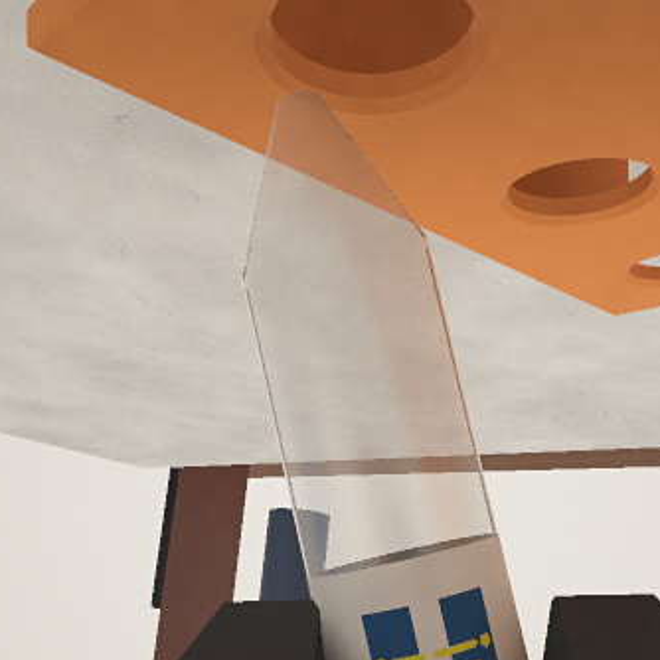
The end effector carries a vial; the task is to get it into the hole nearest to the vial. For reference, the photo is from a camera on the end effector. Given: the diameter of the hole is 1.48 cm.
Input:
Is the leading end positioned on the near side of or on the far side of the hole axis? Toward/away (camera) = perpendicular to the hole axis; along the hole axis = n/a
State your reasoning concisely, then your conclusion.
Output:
Leading end at (298, 104), hole at (372, 52)
Gap along the axis ≈ 3.1 mm
Pushed straight in, it lands at (298, 63)
Its miss has a component of 12.5 px to the far side
Scale that way ≈ 8.51 px/mm
Offset = 12.5 / 8.51 = 1.5 mm
Final answer: far side
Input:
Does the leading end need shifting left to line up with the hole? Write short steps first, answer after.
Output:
Leading end at (298, 104), hole at (372, 52)
Gap along the axis ≈ 3.1 mm
Pushed straight in, it lands at (298, 63)
Its miss has a component of 74.6 px left
Scale that way ≈ 13.88 px/mm
Offset = 74.6 / 13.88 = 5.4 mm
Final answer: no
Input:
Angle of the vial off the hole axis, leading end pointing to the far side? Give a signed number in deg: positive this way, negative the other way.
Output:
1
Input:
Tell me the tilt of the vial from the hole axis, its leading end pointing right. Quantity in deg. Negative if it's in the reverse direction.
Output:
-12
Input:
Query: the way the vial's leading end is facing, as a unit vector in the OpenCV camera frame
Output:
[-0.22, -0.97, 0.06]
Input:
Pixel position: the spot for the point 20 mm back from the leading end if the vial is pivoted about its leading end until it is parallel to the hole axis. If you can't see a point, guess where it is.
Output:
(302, 376)
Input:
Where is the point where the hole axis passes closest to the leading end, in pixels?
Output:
(373, 93)
